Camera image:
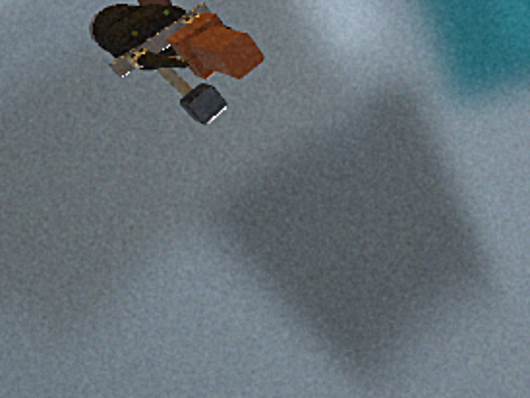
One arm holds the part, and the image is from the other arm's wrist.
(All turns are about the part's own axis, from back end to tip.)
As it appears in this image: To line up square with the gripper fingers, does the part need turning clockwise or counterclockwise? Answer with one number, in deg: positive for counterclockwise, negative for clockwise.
-1
